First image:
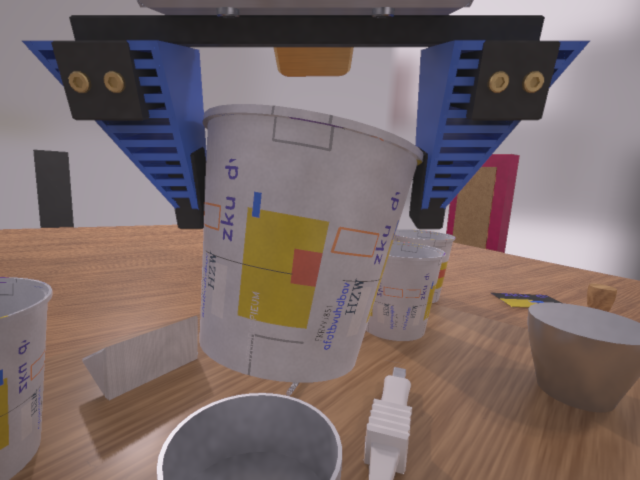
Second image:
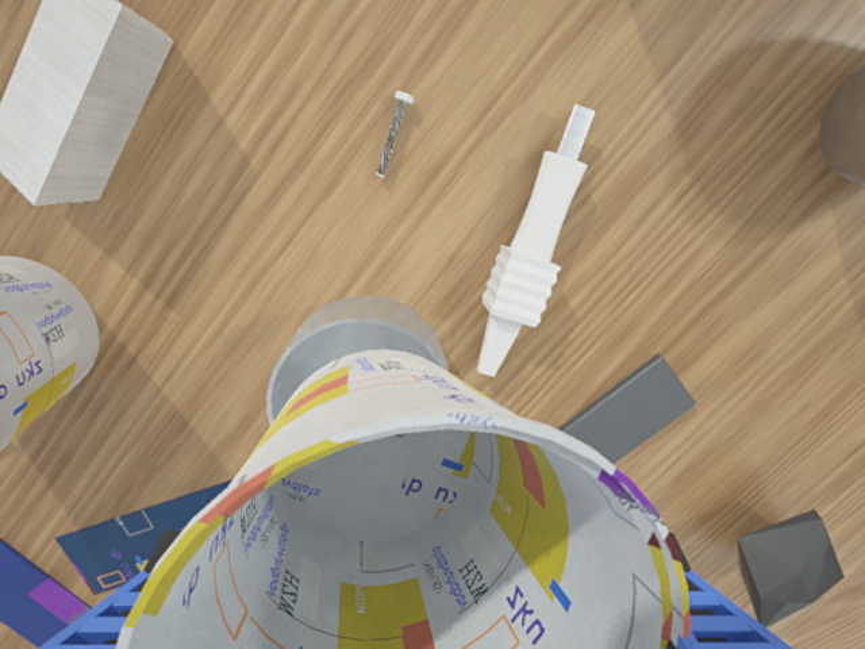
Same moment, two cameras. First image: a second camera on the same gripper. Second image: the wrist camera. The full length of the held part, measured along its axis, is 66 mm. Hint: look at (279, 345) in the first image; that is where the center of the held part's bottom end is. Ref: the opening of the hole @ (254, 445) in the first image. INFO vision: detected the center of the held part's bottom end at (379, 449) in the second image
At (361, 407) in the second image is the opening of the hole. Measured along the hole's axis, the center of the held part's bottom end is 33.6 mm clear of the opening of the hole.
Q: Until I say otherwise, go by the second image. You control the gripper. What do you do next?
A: Tilt the held part's rear end 6 deg left and 7 deg away from the camera, pivoting on its leading end. Shift the held part 6 mm left and 6 mm away from the camera. Then slide it straight in.
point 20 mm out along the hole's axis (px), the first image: (255, 390)
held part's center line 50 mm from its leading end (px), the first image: (305, 194)
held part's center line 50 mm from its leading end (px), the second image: (409, 592)
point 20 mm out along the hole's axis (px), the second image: (356, 439)
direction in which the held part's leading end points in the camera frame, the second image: [-0.19, -0.17, 0.97]
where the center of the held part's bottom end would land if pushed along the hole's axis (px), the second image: (383, 392)
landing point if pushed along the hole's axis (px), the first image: (276, 435)
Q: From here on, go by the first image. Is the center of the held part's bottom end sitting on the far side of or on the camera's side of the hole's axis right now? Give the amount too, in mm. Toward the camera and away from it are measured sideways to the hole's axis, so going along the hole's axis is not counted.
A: far side, 4 mm
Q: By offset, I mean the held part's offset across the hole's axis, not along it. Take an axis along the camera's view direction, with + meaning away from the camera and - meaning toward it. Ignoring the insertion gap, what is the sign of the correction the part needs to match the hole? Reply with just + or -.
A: -
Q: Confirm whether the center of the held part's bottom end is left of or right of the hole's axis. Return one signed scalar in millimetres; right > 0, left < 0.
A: 7
